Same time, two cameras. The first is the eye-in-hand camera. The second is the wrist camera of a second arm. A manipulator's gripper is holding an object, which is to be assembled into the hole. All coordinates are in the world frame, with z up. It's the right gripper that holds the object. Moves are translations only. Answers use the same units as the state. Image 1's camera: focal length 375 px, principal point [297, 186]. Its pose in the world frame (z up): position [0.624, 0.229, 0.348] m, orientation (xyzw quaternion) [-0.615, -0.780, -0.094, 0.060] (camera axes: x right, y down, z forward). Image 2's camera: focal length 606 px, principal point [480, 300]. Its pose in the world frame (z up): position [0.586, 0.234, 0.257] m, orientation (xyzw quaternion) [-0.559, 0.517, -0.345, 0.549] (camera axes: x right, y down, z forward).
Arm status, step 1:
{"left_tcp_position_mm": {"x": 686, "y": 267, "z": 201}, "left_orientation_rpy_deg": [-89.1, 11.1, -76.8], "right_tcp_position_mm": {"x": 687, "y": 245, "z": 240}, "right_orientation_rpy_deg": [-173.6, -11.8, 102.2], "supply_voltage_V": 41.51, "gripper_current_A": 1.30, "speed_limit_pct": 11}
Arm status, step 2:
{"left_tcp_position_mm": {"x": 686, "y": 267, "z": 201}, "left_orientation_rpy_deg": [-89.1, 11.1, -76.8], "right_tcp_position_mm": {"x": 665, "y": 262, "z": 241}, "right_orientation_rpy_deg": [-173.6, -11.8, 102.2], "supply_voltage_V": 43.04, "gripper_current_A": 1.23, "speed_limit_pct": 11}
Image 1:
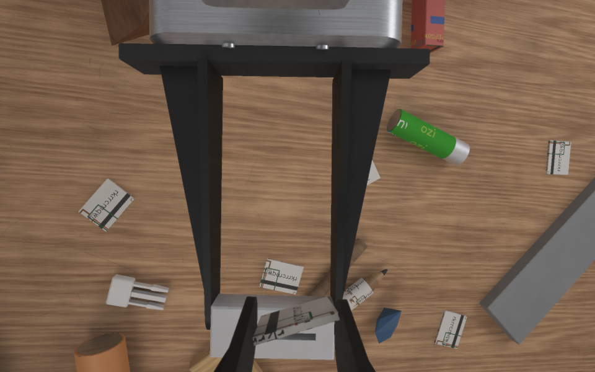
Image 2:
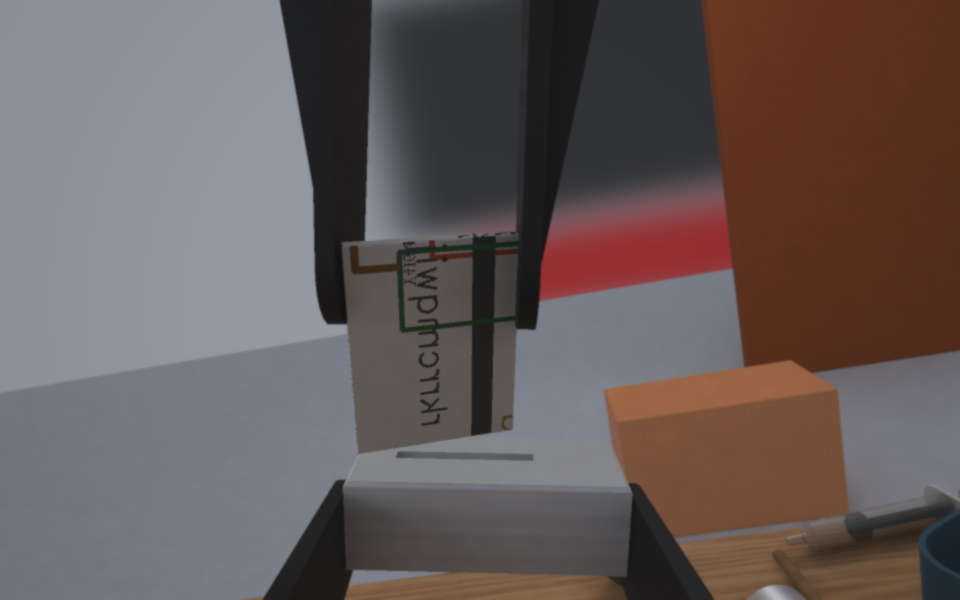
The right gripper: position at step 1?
{"x": 687, "y": 245, "z": 240}

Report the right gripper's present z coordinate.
241 mm

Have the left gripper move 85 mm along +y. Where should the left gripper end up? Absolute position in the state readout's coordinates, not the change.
{"x": 686, "y": 352, "z": 201}
